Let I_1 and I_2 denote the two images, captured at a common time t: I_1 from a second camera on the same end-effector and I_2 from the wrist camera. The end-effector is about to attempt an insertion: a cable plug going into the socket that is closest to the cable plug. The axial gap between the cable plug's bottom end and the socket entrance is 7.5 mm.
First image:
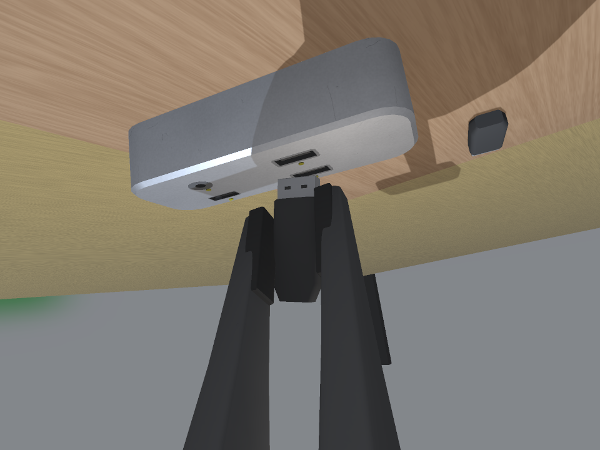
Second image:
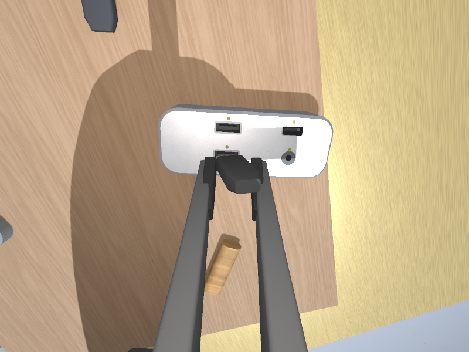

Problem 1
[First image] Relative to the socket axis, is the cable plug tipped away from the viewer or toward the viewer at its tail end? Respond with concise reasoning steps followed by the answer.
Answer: If it were straight, the cable plug would be seen about 70° from end-on
It's seen about 75° from end-on
Its tail end leans 75 - 70 = 5° away from the viewer, so its tip points toward the viewer
Final answer: away
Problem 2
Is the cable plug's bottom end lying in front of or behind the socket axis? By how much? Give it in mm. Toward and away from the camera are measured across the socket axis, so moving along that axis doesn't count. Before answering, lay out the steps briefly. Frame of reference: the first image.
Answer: The first image: tip at (298, 178), socket at (295, 158)
The second image: tip at (227, 159), socket at (226, 155)
Let g be the gap along the axis, d the offset away from the first image's camera, and s the offset to the right in the first image
s ≈ 0.0 mm
In the first image it looks 7.0 mm out along the axis: 0.92 g + 0.38 d = 7.0
In the second image it looks 2.2 mm out along the axis: 0.29 g - 0.84 d - 0.46 s = 2.2
Solving: g = 7.6 mm, d = 0.0 mm
Final answer: 0.0 mm
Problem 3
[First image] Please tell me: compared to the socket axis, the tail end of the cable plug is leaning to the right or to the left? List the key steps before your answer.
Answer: Tip at (298, 178)
30 mm back along its center line: (297, 266)
If it were straight, that would be at (311, 264)
The difference has a component of 14.3 px to the left
At about 3.03 px/mm, that's 14.3 / 3.03 = 4.7 mm
Its tail end leans asin(4.7 / 30) = 9° that way, so its tip points to the right
Final answer: left
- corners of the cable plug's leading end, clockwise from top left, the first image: (277, 178), (315, 175), (320, 178), (283, 182)
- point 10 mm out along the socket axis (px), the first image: (299, 185)
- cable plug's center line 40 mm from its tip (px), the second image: (247, 185)
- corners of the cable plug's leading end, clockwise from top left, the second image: (215, 156), (238, 154), (238, 162), (215, 163)
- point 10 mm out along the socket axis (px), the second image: (227, 160)
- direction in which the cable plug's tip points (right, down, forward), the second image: [-0.25, -0.35, 0.91]
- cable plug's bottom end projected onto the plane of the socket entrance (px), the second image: (226, 155)
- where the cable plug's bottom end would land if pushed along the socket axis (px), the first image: (295, 158)
